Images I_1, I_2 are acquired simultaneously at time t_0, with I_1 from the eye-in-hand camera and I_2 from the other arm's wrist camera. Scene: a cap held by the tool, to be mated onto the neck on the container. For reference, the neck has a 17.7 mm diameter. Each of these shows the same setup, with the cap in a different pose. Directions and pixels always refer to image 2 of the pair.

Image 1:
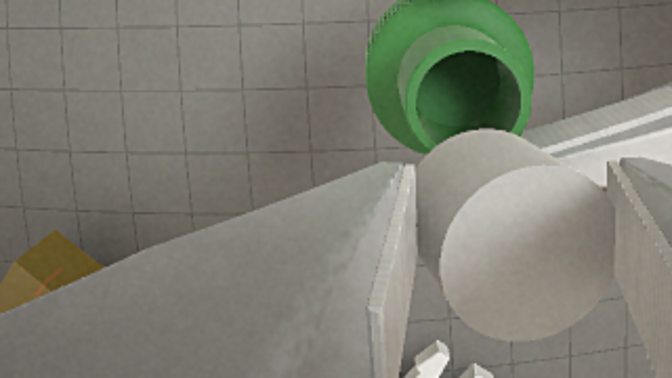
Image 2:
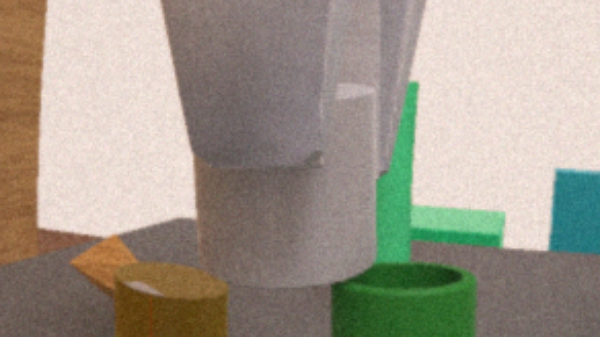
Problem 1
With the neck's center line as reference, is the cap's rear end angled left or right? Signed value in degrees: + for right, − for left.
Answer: -0.7
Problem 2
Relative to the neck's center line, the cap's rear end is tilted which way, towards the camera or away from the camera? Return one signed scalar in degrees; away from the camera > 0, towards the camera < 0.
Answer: -8.2
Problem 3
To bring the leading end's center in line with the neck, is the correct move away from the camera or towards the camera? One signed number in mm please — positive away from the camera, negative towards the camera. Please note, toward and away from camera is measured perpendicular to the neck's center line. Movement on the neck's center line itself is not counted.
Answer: -2.7
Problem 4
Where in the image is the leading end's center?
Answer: [287, 257]
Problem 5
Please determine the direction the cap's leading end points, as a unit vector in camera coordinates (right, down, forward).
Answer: [0.01, 0.98, 0.18]

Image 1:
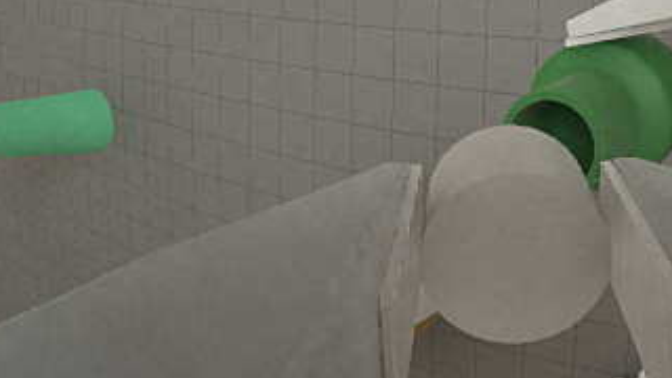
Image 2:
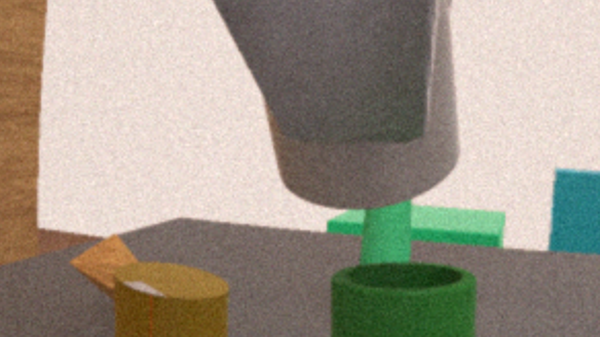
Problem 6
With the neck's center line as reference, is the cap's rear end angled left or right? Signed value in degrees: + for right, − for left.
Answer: -6.3
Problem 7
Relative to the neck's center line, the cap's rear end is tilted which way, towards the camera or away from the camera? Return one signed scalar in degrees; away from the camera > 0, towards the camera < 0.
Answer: -28.8
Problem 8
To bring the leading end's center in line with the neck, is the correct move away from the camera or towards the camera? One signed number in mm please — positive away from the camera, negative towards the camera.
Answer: -0.9
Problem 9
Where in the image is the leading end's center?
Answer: [368, 157]
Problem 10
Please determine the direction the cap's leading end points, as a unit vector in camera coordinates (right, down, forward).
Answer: [0.12, 0.85, 0.51]
